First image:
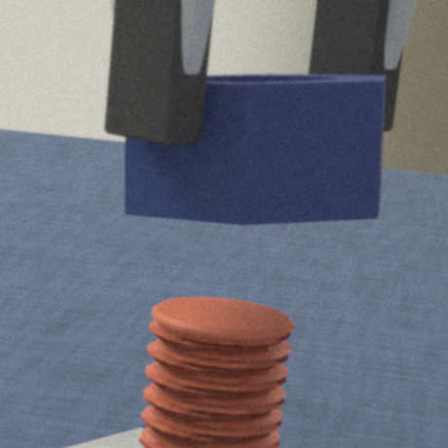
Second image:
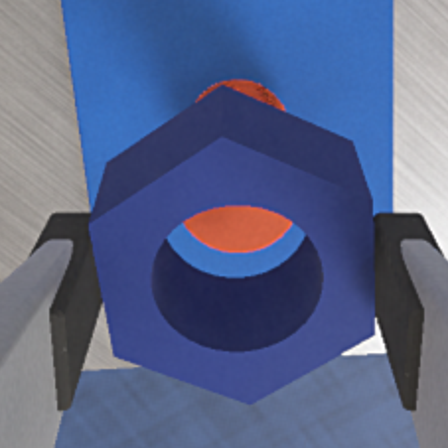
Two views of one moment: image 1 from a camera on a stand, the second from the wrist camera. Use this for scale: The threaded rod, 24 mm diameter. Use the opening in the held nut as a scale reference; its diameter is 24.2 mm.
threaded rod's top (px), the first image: (222, 312)
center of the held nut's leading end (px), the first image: (255, 208)
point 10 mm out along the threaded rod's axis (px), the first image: (229, 253)
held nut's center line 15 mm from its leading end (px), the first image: (257, 113)
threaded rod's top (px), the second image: (237, 197)
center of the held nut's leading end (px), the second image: (235, 213)
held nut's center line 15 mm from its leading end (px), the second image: (236, 262)
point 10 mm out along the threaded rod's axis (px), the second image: (237, 218)
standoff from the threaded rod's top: 18.0 mm
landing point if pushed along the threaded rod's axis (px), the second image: (235, 175)
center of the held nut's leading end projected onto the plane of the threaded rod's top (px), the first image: (243, 318)
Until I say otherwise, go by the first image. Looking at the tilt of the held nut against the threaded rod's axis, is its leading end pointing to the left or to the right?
right
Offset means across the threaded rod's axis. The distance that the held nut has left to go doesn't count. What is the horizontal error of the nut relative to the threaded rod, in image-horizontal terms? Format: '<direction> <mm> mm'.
right 3.4 mm
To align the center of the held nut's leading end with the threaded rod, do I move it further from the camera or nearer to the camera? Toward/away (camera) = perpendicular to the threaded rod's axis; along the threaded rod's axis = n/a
further
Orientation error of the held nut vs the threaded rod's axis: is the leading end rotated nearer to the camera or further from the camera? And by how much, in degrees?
3° nearer
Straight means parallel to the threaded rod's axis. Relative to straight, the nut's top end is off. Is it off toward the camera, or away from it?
away
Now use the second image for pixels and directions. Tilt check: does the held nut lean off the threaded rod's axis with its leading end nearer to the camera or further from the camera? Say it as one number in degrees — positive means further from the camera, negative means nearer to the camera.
-6
